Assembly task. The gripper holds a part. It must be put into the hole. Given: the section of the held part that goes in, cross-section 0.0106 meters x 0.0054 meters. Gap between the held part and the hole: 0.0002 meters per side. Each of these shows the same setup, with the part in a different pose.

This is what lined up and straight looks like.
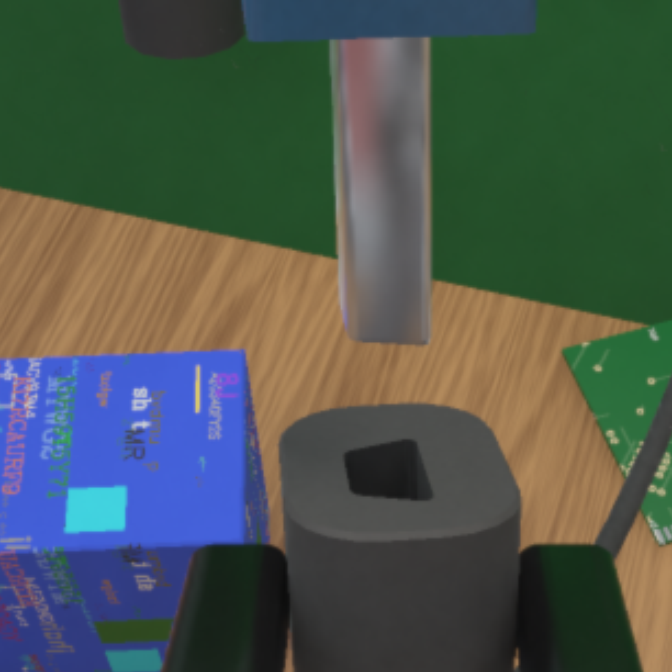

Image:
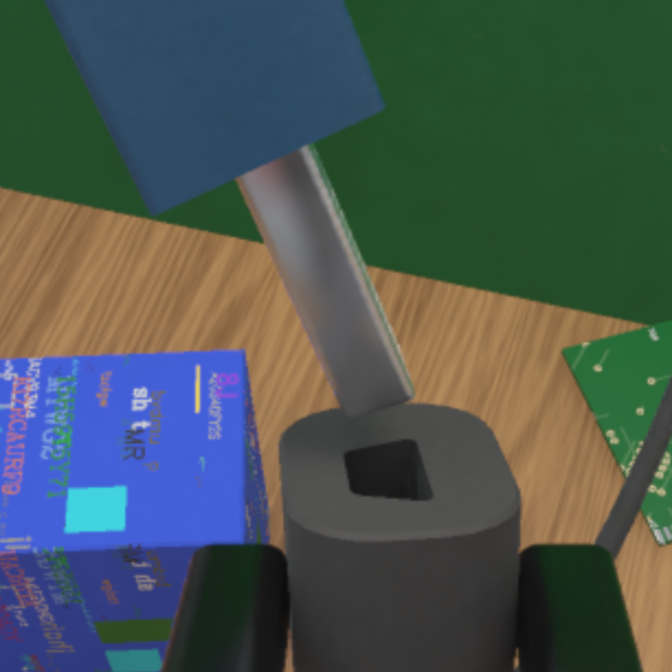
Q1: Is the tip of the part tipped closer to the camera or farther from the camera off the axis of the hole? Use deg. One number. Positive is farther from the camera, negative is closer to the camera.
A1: -2

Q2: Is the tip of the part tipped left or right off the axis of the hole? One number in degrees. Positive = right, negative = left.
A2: 22
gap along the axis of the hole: 4.0 mm

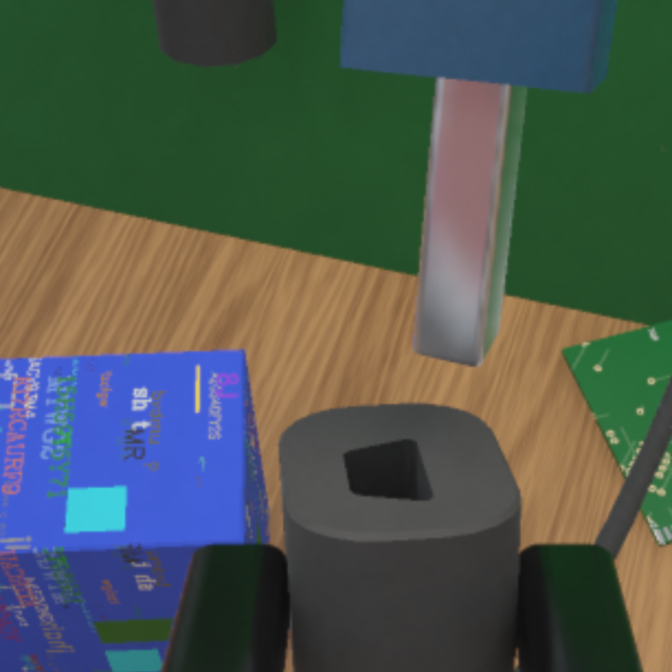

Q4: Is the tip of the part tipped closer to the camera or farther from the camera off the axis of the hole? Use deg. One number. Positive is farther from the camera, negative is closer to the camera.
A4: -5

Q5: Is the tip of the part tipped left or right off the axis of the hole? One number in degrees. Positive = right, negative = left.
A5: -5
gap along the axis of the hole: 6.4 mm
